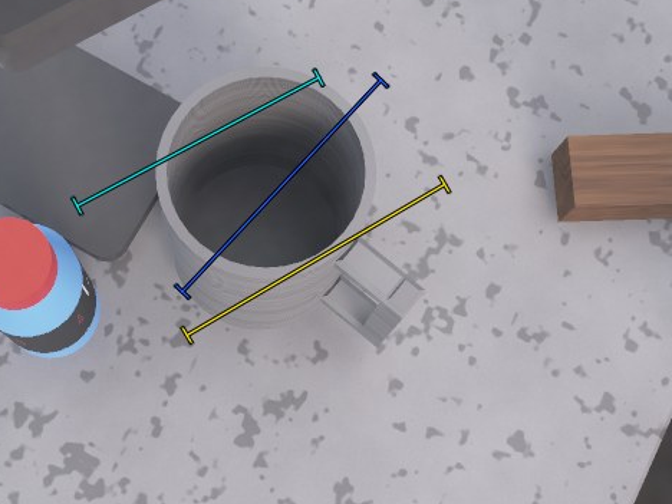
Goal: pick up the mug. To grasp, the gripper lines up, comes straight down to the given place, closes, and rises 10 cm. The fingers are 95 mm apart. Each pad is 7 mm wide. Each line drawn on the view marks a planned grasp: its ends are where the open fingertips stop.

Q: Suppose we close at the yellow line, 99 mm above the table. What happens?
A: It slips out as the fingers close.
